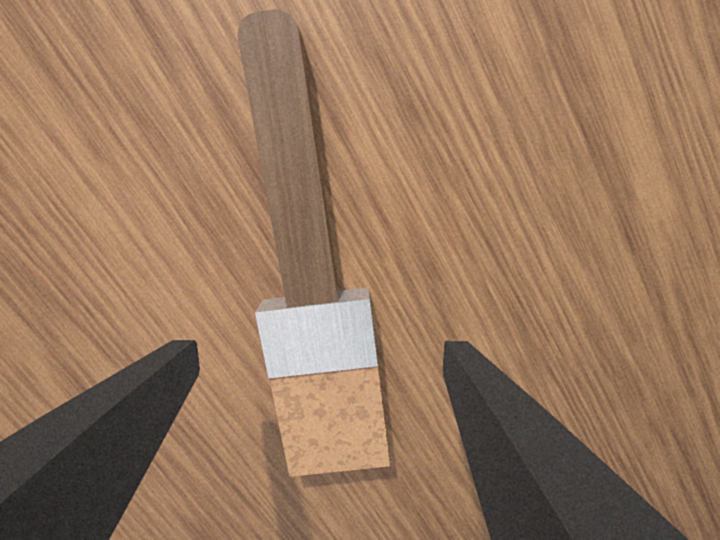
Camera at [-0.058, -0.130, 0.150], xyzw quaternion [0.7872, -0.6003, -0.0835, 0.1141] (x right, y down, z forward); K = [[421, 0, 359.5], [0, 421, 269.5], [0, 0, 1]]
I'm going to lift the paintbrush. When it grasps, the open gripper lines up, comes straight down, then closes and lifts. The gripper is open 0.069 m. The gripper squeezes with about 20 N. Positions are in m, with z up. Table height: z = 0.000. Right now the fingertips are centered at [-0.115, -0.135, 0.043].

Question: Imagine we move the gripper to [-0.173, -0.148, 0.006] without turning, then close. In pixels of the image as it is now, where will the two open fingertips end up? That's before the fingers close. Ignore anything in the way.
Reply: [238, 445] and [408, 445]

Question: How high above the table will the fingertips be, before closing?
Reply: 0.006 m

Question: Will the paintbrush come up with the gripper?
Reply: Yes.
